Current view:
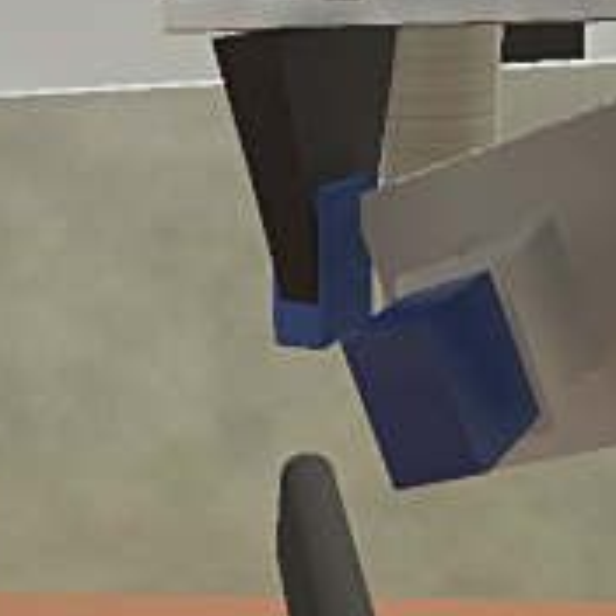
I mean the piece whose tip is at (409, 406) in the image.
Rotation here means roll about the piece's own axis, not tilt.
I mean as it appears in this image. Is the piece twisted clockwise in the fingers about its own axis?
No

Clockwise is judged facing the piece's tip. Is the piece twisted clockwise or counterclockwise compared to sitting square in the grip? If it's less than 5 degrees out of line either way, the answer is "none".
Counterclockwise

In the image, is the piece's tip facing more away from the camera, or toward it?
Toward

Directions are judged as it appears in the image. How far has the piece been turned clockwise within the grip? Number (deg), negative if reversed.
-22

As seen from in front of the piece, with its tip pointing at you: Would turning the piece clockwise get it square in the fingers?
Yes
